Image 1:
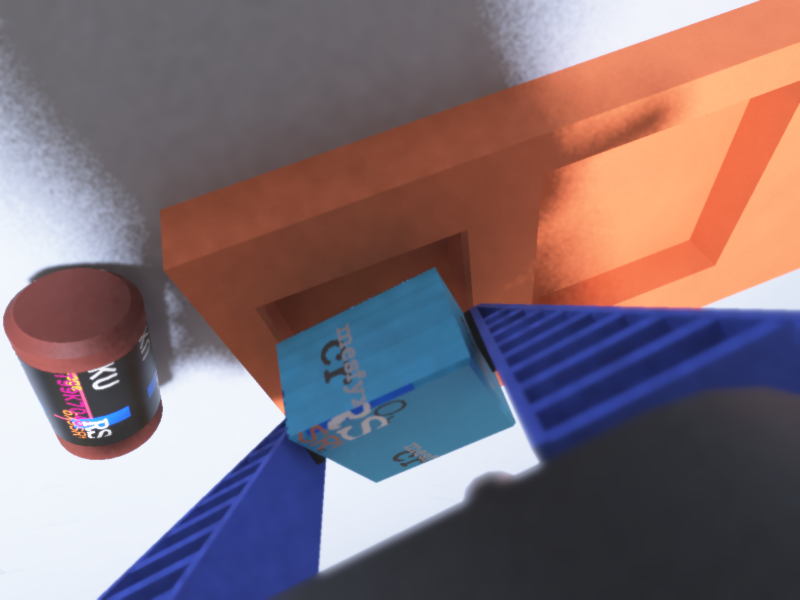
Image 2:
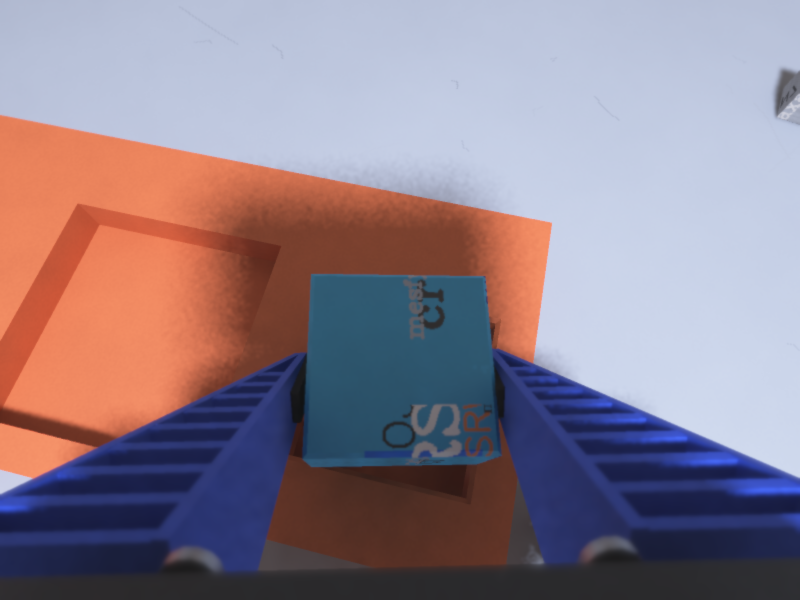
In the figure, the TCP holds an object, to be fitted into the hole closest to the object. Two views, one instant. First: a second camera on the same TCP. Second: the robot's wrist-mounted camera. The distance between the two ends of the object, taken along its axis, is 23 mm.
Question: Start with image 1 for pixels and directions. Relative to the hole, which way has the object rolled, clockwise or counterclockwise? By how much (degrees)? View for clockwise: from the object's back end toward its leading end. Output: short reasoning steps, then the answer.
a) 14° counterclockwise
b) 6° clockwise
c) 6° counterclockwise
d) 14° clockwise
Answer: Across its leading end, its midline runs from [323, 373] to [457, 310]
Matched to the hole, that would run from [316, 364] to [461, 320]
So it's rolled about 14° counterclockwise
So: a
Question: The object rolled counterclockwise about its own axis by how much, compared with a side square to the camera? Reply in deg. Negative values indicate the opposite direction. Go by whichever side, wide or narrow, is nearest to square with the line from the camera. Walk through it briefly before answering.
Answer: Across its leading end, its midline runs from [323, 373] to [457, 310]
Square to the camera, that would run from [315, 364] to [461, 321]
So it's rolled about 16° counterclockwise
So: +16
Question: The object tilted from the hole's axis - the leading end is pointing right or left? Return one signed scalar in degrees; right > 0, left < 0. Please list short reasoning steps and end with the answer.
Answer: Leading end at [389, 342]
20 mm back along its center line: [410, 418]
If it were straight, that would be at [418, 416]
The difference has a component of 7.7 px left
At about 4.72 px/mm, that's 7.7 / 4.72 = 1.6 mm
Its back end leans asin(1.6 / 20) = 5° that way, so its leading end points right
So: +5
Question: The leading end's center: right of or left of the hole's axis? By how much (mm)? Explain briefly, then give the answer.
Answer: Leading end at [389, 342], hole at [383, 329]
Gap along the axis ≈ 5.0 mm
Pushed straight in, it lands at [382, 326]
Its miss has a component of 0.0 px left
Scale that way ≈ 4.12 px/mm
Offset = 0.0 / 4.12 = 0.0 mm
So: 0.0 mm
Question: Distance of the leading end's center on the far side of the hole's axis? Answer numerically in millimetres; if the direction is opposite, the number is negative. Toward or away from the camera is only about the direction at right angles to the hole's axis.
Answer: -1.3
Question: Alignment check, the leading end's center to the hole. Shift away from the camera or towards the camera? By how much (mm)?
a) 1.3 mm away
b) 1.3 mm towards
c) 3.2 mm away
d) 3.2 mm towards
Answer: a
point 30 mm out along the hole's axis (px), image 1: [427, 439]
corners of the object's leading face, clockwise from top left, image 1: [281, 341], [431, 268], [478, 343], [357, 398]
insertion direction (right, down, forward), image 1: [-0.32, -0.73, 0.60]
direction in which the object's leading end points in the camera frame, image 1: [-0.25, -0.76, 0.60]
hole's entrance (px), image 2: [394, 384]
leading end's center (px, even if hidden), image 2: [393, 384]
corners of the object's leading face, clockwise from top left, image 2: [321, 314], [461, 315], [472, 460], [316, 463]
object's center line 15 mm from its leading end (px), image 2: [398, 369]
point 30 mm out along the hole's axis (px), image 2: [393, 348]
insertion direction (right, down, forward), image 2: [0.00, 0.39, 0.92]
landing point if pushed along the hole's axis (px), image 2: [393, 389]
